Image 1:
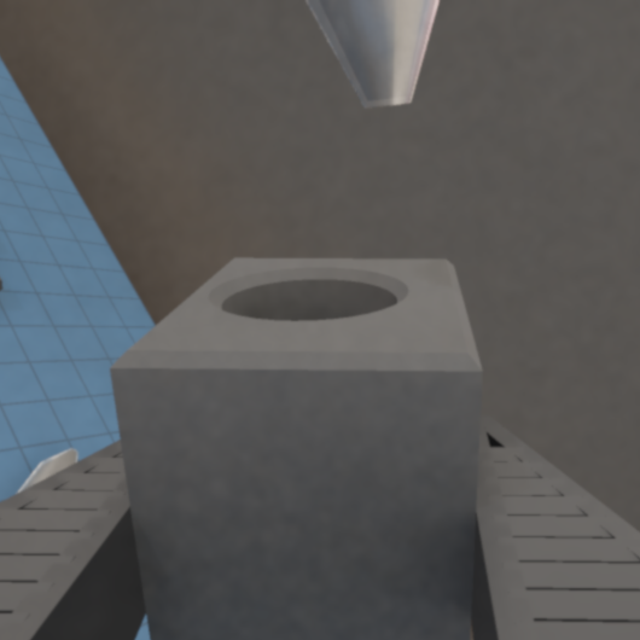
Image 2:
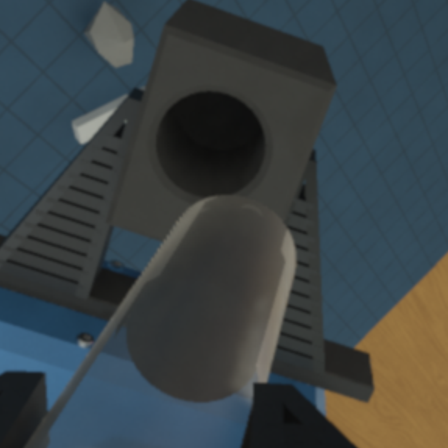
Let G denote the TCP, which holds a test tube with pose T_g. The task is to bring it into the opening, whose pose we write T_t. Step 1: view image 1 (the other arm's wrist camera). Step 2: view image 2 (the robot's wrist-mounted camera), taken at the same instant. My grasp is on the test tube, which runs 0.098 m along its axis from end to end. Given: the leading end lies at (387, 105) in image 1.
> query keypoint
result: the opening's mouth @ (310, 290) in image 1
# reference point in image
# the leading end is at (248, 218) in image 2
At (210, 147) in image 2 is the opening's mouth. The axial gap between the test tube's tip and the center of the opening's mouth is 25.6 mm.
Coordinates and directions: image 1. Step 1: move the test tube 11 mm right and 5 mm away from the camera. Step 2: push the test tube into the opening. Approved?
Not yet. That move goes the wrong way. Swing the test tube's tail end 7° right, pivoting on its leading end. Move the test tube 11 mm left and 5 mm away from the camera. Then push it straight in.
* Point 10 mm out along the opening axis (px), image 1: (307, 221)
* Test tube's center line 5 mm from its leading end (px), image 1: (382, 63)
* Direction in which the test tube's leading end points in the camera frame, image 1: [0.12, 0.93, 0.34]
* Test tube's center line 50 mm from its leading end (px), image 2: (199, 328)
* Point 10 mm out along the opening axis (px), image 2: (206, 160)
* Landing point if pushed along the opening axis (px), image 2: (251, 180)
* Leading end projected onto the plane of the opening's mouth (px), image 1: (388, 299)
